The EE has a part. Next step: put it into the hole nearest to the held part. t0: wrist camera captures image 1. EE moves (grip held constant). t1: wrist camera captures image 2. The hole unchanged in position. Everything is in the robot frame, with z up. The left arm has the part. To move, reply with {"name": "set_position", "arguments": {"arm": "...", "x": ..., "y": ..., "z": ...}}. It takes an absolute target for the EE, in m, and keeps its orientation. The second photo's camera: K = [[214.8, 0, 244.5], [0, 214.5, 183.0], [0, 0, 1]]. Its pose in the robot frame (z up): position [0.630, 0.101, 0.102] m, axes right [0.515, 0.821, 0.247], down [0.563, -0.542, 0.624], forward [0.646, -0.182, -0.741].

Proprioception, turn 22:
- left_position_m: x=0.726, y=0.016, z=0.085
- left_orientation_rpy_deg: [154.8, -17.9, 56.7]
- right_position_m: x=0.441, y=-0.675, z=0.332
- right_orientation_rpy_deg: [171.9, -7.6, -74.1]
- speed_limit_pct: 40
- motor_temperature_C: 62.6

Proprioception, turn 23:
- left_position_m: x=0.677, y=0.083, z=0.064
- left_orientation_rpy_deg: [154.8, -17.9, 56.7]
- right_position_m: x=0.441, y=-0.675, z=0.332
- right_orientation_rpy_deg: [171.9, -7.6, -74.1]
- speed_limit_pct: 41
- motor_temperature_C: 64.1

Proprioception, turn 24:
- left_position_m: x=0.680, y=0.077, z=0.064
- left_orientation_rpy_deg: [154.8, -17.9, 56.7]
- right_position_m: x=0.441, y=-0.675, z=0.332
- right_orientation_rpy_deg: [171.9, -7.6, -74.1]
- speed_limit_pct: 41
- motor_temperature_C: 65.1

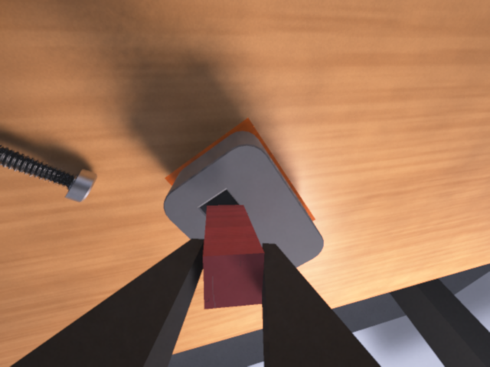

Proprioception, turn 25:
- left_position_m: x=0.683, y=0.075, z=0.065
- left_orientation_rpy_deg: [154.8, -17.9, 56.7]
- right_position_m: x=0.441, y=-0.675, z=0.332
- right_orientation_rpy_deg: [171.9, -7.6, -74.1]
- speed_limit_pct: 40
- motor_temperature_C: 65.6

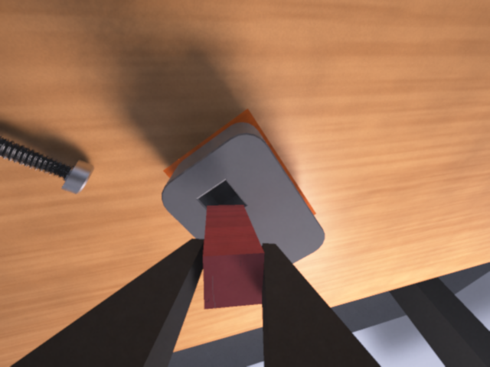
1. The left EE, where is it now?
x=0.683, y=0.075, z=0.065
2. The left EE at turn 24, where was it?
x=0.680, y=0.077, z=0.064
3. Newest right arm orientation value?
[171.9, -7.6, -74.1]
